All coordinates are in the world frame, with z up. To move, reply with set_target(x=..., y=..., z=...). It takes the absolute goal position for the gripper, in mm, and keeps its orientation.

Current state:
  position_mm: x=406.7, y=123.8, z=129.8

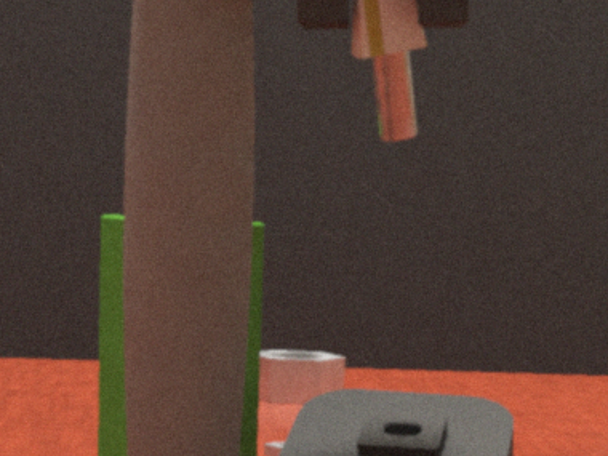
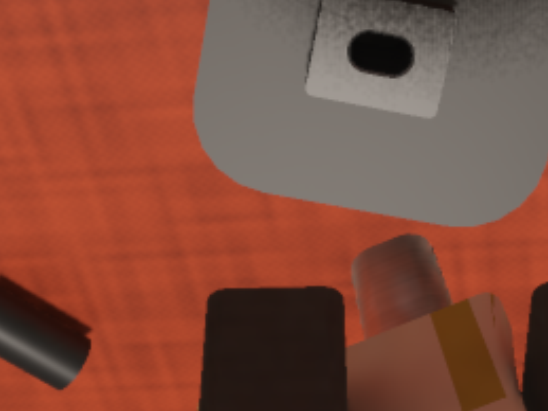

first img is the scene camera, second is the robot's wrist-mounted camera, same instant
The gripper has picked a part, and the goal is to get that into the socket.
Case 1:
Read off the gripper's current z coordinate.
129.8
